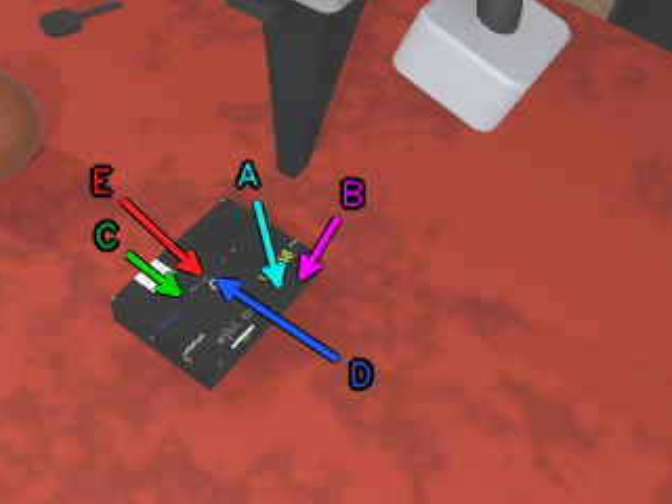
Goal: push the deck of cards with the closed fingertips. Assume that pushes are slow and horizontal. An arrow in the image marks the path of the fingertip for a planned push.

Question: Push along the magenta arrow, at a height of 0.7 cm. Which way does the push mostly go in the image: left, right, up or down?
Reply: down

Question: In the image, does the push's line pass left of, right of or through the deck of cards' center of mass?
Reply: Right of it

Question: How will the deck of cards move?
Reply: It slides, and turns clockwise by about 10° (seen from above).
